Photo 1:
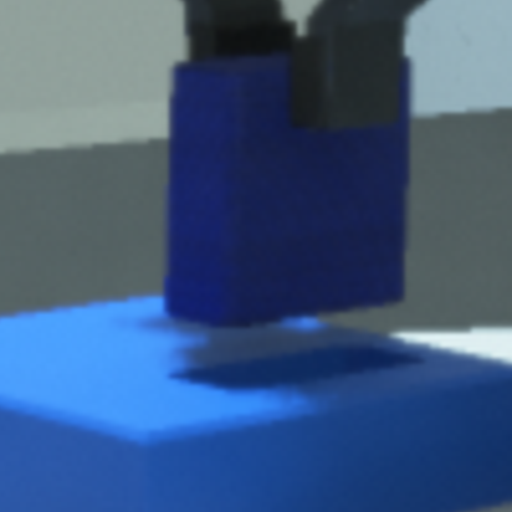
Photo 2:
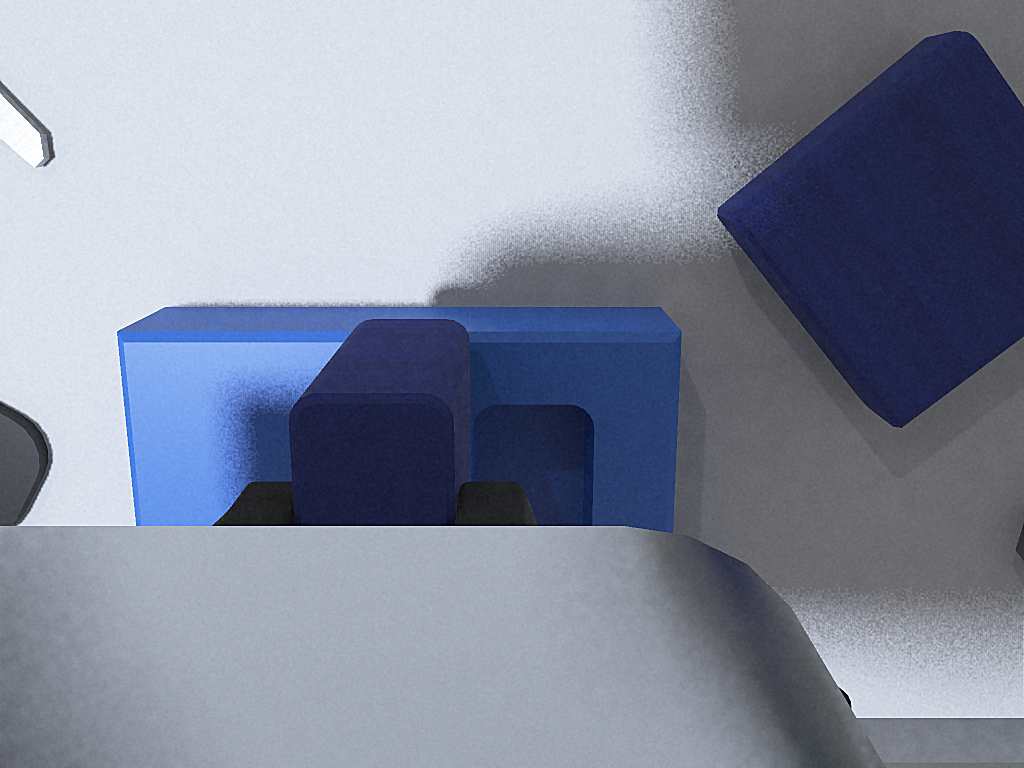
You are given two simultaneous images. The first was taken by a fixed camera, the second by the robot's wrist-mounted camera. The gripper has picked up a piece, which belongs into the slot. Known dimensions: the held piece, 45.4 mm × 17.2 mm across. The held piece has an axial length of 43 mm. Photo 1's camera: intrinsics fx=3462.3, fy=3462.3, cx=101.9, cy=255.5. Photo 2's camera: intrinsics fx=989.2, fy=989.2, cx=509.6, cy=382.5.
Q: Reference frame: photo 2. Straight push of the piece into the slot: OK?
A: Not yet. Shift the piece 19 mm right and 13 mm farther from the camera. Then slide it straight in.
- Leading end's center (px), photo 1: (285, 309)
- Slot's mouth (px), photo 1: (298, 367)
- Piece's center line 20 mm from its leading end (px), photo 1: (289, 194)
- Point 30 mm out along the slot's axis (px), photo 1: (304, 188)
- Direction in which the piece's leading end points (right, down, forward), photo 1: [-0.02, 0.99, 0.16]
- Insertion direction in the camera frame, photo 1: [-0.02, 0.99, 0.16]
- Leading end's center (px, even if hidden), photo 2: (414, 467)
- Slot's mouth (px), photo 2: (532, 547)
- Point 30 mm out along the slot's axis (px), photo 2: (537, 641)
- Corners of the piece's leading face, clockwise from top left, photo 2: (357, 324), (463, 324), (466, 600), (368, 600)
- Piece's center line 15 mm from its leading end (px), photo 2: (403, 503)
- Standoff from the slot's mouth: 5 mm
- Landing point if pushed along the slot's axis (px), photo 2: (417, 455)
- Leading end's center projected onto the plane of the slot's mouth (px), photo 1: (284, 340)

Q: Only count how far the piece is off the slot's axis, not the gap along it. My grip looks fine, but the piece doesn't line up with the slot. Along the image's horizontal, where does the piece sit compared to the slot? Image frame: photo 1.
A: To the left of it.

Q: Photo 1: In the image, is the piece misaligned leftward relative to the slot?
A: Yes

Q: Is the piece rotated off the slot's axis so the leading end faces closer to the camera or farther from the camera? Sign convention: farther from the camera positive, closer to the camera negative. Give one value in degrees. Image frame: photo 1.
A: 0
